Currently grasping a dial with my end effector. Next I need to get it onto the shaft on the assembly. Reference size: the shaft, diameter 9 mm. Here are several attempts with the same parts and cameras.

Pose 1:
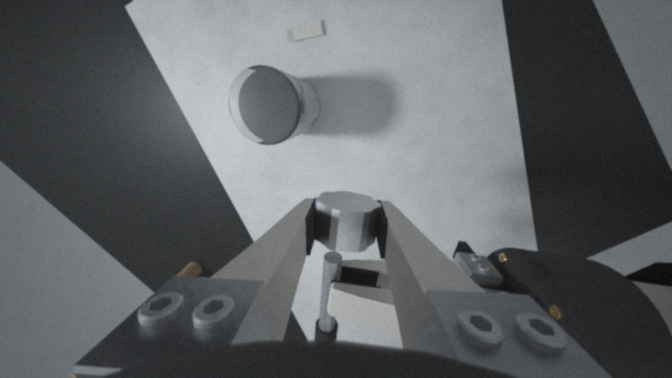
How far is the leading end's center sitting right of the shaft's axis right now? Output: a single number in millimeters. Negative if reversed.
4
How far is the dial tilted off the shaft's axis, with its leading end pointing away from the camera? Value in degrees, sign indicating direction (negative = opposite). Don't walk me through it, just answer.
-6

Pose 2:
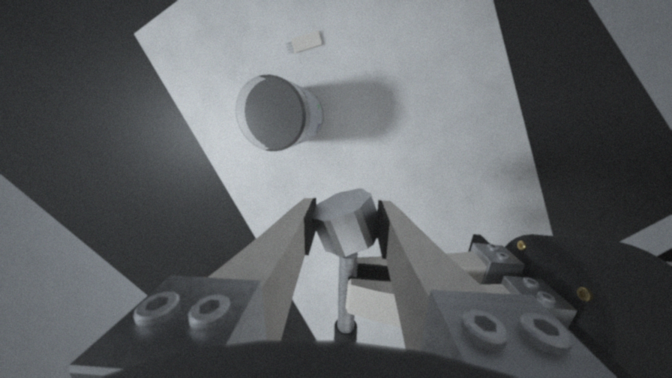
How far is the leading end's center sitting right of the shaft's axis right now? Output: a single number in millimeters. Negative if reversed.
2

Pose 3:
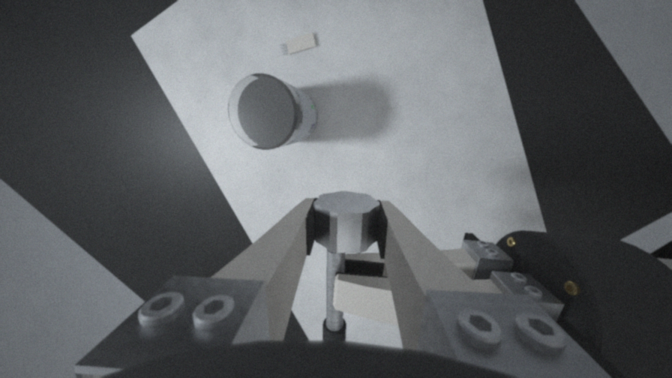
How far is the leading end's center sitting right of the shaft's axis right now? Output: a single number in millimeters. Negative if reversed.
4
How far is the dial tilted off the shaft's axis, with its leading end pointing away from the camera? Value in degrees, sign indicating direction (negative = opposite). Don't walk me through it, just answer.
0
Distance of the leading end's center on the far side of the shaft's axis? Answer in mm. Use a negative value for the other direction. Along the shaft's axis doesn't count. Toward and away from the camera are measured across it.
0

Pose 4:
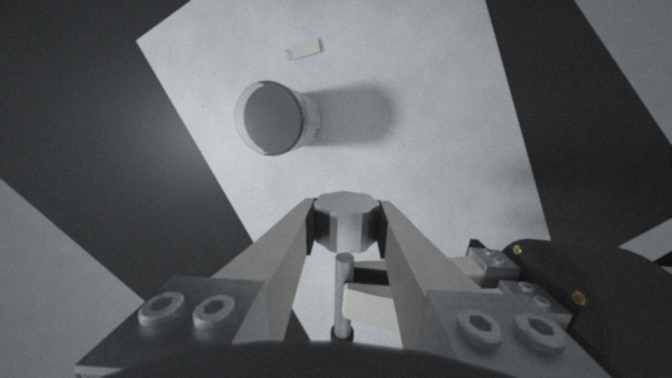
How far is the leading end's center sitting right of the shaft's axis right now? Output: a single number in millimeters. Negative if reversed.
0
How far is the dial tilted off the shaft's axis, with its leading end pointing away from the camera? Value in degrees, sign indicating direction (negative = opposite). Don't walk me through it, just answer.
0
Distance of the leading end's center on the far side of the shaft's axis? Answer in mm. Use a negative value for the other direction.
0

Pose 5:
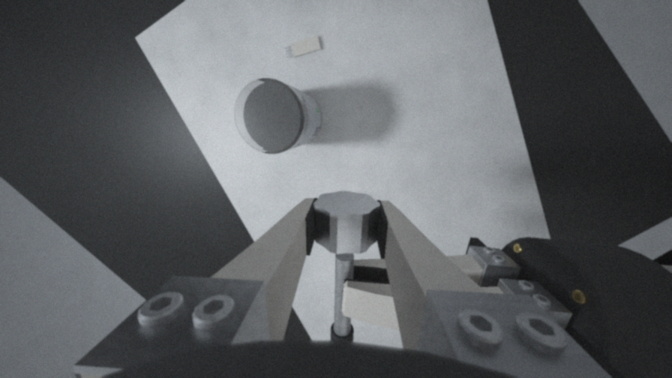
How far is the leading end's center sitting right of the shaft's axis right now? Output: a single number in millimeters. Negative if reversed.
0
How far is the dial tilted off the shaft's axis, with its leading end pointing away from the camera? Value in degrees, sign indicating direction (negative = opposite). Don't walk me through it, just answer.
1
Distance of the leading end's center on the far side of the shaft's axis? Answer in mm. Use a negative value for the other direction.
0

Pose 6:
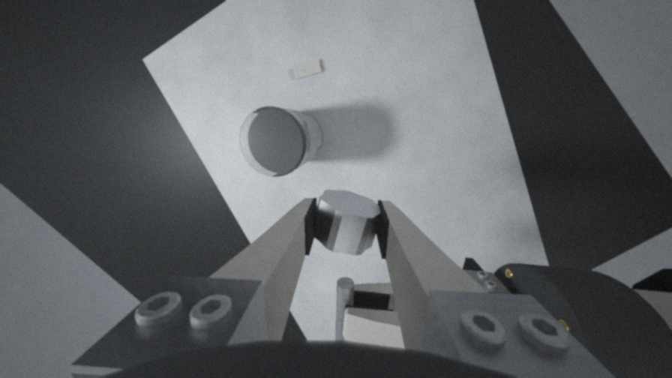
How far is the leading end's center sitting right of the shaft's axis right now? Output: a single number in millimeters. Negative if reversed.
-3
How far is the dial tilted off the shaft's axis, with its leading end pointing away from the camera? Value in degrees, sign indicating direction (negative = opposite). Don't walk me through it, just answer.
1
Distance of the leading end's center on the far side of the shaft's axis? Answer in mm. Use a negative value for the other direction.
-2

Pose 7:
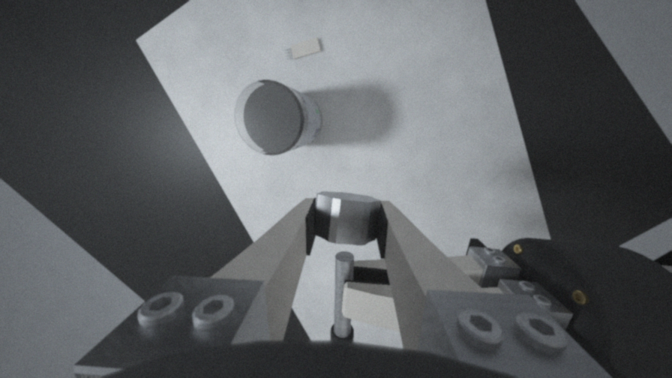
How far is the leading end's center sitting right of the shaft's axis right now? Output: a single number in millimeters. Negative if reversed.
-1
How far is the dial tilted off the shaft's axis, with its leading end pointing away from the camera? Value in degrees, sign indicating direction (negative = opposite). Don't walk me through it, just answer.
-12
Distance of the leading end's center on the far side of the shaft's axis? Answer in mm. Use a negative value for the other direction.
-1

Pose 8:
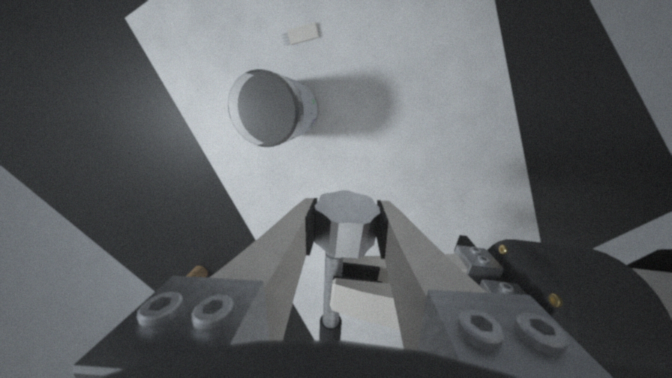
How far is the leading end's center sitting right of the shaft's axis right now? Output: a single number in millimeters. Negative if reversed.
4
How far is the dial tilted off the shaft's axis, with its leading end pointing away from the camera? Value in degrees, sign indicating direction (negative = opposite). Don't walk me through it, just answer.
5
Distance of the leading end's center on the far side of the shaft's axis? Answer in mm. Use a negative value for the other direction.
-1
